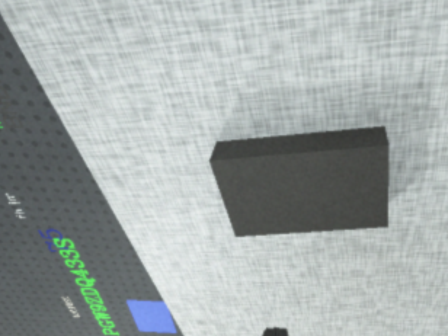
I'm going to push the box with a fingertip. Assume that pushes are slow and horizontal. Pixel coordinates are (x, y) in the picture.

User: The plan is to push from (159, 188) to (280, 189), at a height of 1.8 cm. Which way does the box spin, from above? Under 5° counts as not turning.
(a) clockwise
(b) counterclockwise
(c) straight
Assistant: c
